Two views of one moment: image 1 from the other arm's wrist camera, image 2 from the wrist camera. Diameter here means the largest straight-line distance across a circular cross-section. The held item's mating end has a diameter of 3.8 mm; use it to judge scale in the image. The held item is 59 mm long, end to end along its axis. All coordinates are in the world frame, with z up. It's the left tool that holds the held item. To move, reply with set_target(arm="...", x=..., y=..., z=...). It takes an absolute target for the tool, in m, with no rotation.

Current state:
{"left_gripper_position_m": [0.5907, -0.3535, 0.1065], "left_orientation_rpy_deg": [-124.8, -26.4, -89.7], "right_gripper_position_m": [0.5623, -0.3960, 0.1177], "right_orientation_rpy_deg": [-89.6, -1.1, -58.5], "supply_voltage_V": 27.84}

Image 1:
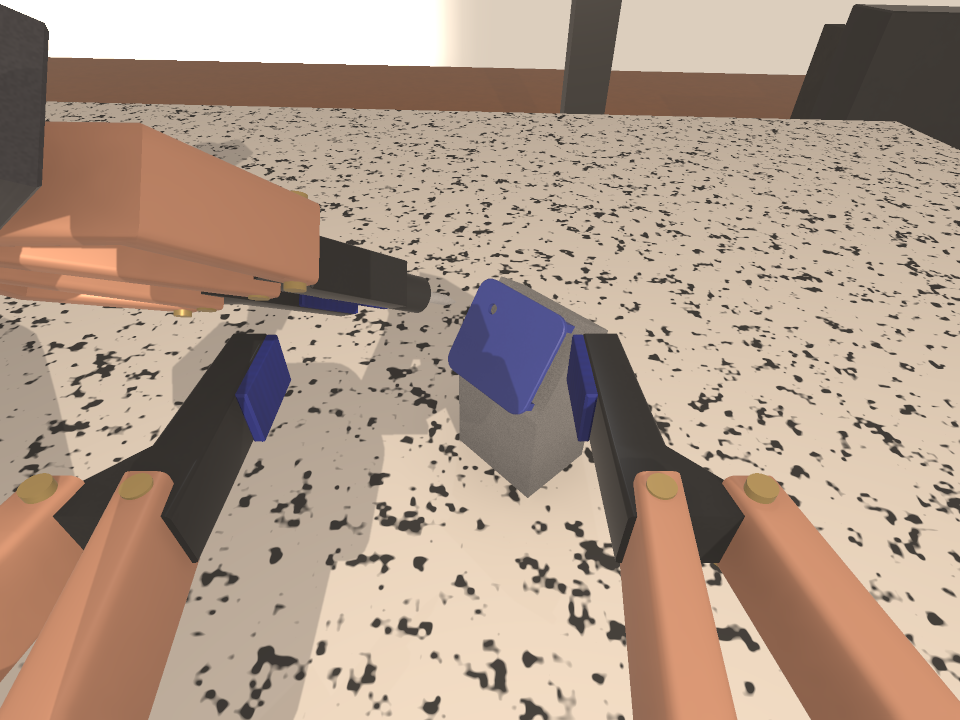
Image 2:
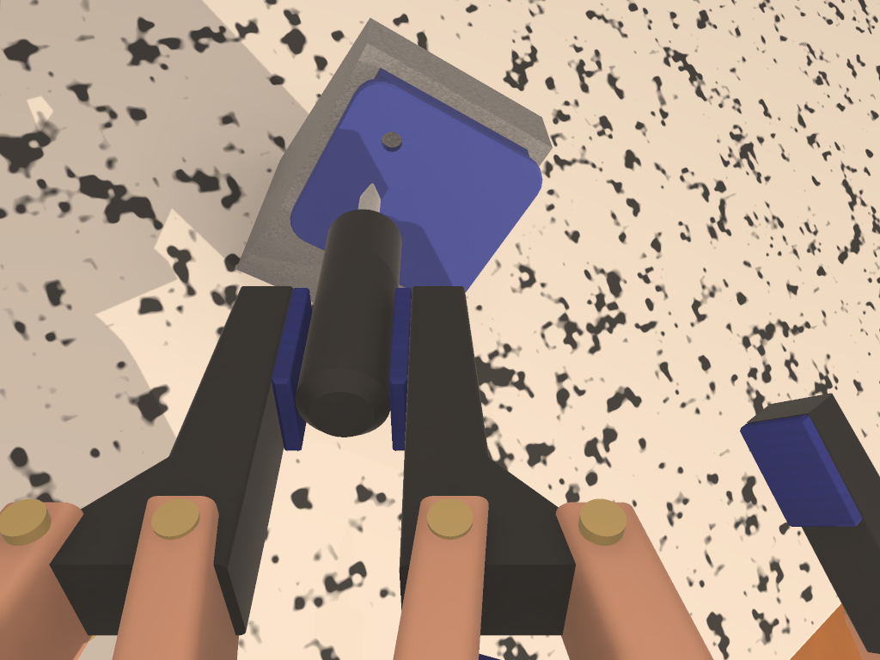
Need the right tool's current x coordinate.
0.5623 m

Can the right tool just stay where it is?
set_target(arm="right", x=0.5623, y=-0.3960, z=0.1177)
